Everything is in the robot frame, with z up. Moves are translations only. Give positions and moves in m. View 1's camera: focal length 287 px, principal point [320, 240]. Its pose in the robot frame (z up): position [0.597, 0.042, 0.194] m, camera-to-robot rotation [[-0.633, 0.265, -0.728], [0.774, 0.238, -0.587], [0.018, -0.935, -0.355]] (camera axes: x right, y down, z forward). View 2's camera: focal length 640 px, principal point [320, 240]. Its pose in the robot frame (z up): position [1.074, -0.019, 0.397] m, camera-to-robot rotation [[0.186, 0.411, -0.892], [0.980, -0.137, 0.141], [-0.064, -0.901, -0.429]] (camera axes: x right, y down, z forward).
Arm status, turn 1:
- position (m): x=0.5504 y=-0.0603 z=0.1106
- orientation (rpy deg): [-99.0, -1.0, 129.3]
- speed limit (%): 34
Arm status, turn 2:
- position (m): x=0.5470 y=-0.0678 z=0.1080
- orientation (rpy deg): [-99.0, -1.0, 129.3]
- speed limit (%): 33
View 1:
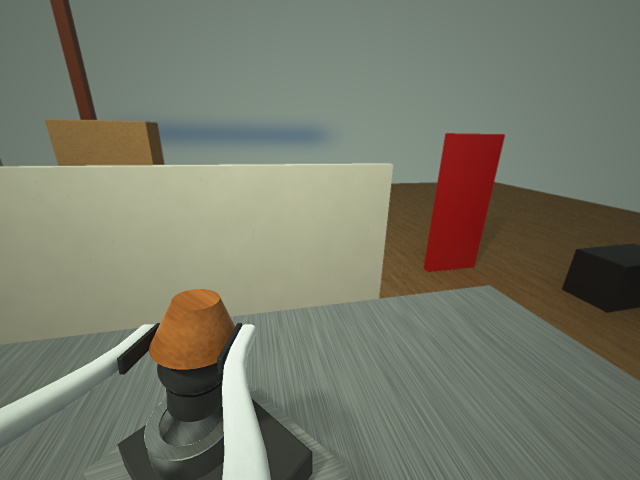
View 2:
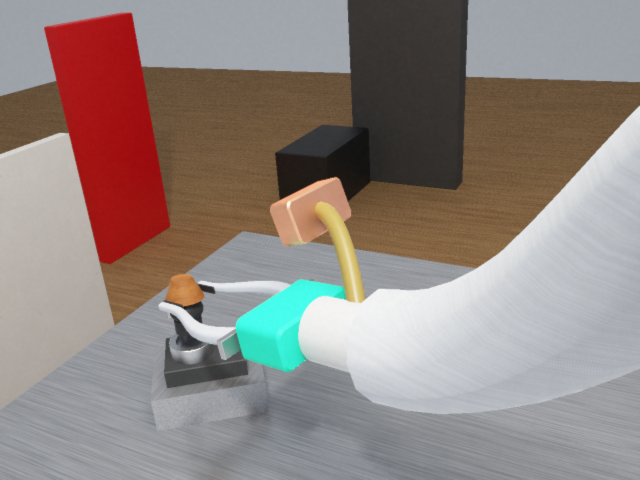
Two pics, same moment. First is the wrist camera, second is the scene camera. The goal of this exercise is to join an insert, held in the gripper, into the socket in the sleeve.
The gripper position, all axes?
x=0.5470 y=-0.0678 z=0.1080
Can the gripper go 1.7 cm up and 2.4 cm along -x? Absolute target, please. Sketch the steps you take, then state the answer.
Now at x=0.5470 y=-0.0678 z=0.1080
Move by x=-0.0240 y=0.0000 z=0.0170
x: 0.5470 - 0.0240 = 0.5230
y: -0.0678 + 0.0000 = -0.0678
z: 0.1080 + 0.0170 = 0.1250
Final answer: x=0.5230 y=-0.0678 z=0.1250
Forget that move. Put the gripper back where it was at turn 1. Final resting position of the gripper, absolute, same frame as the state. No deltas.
x=0.5504 y=-0.0603 z=0.1106
